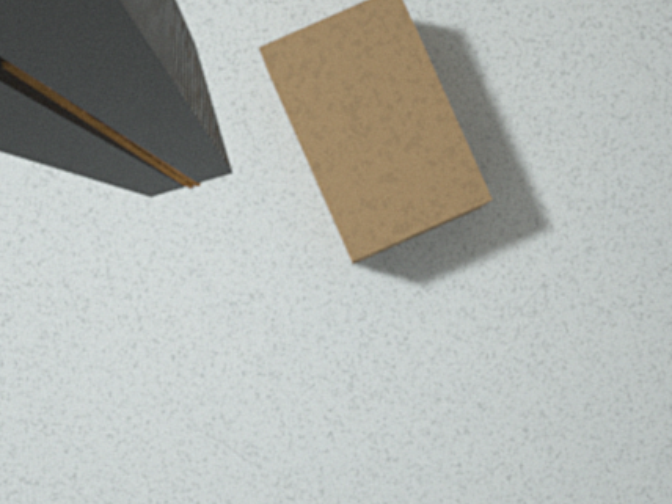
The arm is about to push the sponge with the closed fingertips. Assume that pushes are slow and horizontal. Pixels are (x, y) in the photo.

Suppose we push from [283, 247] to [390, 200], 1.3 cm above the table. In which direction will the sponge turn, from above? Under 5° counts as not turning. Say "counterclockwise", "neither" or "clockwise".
counterclockwise
